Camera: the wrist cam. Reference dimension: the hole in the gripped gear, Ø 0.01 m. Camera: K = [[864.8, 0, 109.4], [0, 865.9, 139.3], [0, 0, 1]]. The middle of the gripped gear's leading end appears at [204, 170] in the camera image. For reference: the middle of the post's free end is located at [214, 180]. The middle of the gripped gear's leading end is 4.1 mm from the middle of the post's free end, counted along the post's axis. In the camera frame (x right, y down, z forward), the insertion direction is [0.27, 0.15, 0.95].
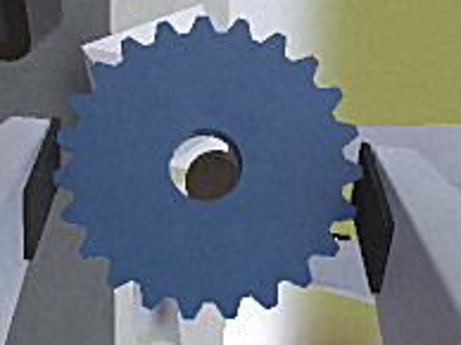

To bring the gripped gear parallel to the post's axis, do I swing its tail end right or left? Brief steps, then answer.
Leading end at [204, 170]
10 mm back along its center line: [206, 162]
If it were straight, that would be at [191, 161]
The difference has a component of 14.1 px right
At about 7.43 px/mm, that's 14.1 / 7.43 = 1.9 mm
Its tail end leans asin(1.9 / 10) = 11° that way, so its leading end points left
Answer: Left
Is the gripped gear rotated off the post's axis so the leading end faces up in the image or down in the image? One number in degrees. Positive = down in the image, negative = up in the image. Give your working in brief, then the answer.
Leading end at [204, 170]
10 mm back along its center line: [206, 162]
If it were straight, that would be at [191, 161]
The difference has a component of 1.7 px down in the image
At about 7.44 px/mm, that's 1.7 / 7.44 = 0.2 mm
Its tail end leans asin(0.2 / 10) = 1° that way, so its leading end points up in the image
Answer: -1
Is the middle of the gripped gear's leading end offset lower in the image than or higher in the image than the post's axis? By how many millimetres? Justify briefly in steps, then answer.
Leading end at [204, 170], post at [214, 180]
Gap along the axis ≈ 4.1 mm
Pushed straight on, it lands at [208, 173]
Its miss has a component of 6.9 px up in the image
Scale that way ≈ 6.68 px/mm
Offset = 6.9 / 6.68 = 1.0 mm
Answer: 1.0 mm higher
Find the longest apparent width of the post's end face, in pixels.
49
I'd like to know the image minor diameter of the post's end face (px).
48
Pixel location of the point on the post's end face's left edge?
[190, 181]
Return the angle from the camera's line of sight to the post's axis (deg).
11
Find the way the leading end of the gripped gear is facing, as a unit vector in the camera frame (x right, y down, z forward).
[0.08, 0.14, 0.99]
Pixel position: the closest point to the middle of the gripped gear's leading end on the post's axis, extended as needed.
[210, 177]
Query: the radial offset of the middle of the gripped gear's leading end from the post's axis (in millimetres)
1.4
